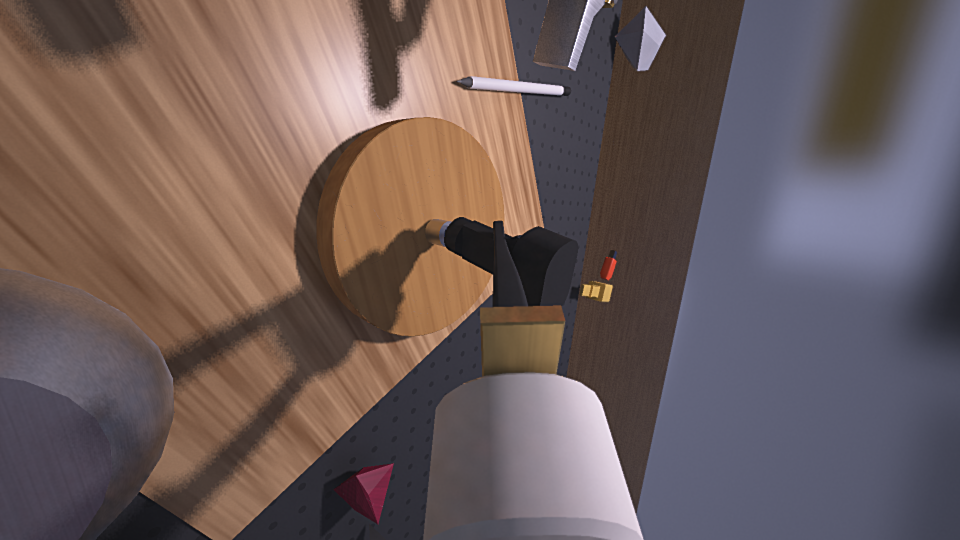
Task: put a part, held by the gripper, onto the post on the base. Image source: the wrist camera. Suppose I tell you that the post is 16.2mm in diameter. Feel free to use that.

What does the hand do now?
Swing the part's rear end 11.2° up in the image and 5.5° towards the camera, pivoting on its leading end. Shift the part 1.1 mm down in the image and 4.5 mm away from the camera. Then guide it straight on.
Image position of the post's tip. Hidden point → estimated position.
(451, 234)
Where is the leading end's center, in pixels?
(457, 234)
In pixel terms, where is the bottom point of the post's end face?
(449, 244)
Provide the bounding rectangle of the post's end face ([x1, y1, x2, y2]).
[443, 224, 458, 244]
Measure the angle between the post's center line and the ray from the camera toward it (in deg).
43.8°
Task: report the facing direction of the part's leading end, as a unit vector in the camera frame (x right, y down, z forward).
[-0.74, -0.39, 0.55]
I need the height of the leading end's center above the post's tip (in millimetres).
9.4 mm
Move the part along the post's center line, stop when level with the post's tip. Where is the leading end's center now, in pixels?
(446, 232)
